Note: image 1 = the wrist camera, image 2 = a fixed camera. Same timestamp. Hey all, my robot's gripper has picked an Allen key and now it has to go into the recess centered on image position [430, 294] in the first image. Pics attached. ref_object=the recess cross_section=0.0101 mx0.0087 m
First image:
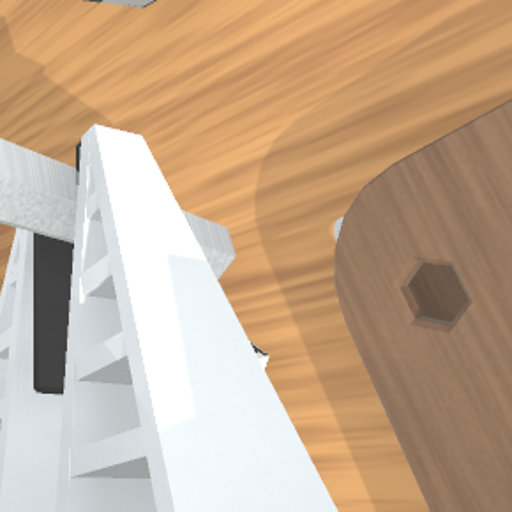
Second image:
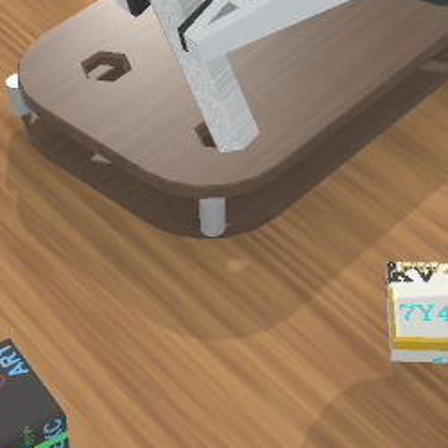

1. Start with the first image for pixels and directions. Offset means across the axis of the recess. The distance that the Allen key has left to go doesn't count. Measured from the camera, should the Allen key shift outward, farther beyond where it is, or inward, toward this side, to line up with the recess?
Inward
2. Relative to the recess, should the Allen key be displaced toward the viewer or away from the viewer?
Toward the viewer
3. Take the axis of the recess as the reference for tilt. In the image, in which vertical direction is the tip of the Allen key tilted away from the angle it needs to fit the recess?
Down
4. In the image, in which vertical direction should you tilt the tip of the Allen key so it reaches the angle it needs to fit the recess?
Up
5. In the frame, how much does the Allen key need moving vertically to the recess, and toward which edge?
13.2 mm, toward the bottom edge
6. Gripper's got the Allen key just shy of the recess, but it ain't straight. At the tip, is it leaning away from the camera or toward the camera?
Away
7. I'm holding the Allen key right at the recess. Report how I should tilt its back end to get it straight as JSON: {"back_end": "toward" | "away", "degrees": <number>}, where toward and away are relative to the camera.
{"back_end": "away", "degrees": 14.6}
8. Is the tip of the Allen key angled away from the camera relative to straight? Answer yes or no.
yes
